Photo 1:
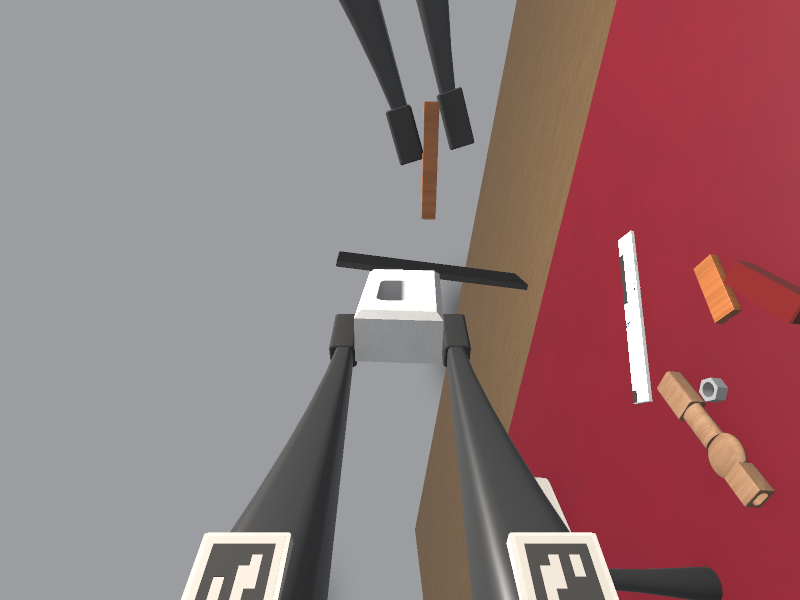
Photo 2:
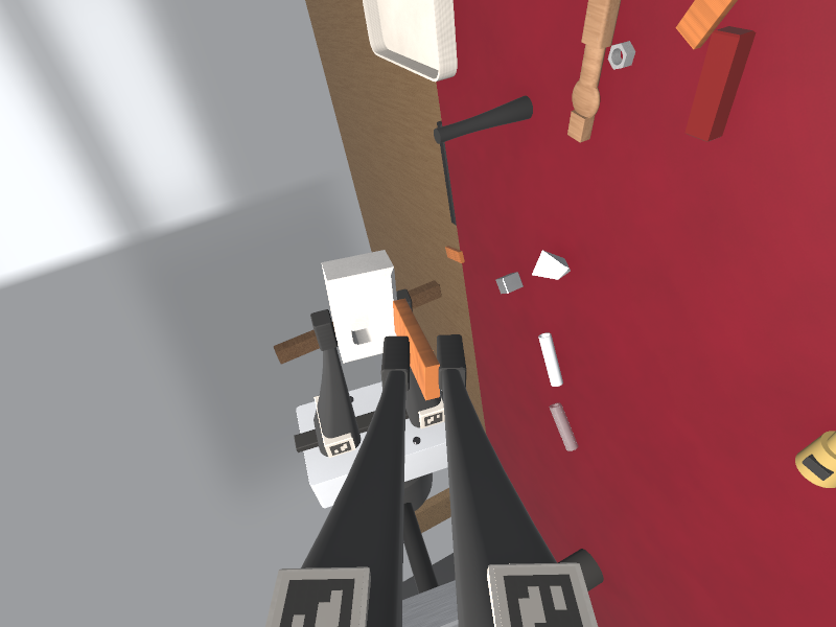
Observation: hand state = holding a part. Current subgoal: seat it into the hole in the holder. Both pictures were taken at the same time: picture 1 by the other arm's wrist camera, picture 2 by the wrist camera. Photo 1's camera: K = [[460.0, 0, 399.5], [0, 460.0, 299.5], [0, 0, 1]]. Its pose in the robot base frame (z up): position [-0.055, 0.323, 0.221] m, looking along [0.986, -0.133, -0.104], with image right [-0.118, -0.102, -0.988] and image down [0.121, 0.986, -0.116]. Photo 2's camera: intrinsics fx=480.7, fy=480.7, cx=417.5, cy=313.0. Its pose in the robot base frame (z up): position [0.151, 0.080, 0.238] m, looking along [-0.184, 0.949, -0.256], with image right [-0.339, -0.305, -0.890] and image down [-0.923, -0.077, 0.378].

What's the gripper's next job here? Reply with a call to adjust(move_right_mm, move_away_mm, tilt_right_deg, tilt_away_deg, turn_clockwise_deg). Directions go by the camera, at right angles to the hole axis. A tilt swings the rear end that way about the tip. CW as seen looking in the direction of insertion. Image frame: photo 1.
adjust(-13.2, -19.5, 0, 0, -2)
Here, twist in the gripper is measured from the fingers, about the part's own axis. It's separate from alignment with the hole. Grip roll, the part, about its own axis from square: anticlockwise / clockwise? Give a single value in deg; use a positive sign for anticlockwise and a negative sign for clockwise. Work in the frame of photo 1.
0
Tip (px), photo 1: (428, 215)
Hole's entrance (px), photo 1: (392, 289)
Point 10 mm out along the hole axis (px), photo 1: (392, 264)
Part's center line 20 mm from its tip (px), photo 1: (430, 161)
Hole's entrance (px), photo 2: (362, 326)
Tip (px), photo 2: (399, 315)
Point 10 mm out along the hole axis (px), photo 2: (366, 339)
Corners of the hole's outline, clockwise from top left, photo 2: (347, 310), (370, 305), (375, 340), (353, 345)
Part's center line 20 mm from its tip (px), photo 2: (414, 345)
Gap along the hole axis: 24.0 mm
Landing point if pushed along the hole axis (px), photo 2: (384, 284)
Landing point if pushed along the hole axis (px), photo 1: (426, 273)
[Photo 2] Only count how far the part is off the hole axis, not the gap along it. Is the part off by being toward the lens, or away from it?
Toward the lens, 16.5 mm.
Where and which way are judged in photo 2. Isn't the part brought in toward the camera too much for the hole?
Yes
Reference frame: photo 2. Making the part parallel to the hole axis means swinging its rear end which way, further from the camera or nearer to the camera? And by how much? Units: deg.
0°
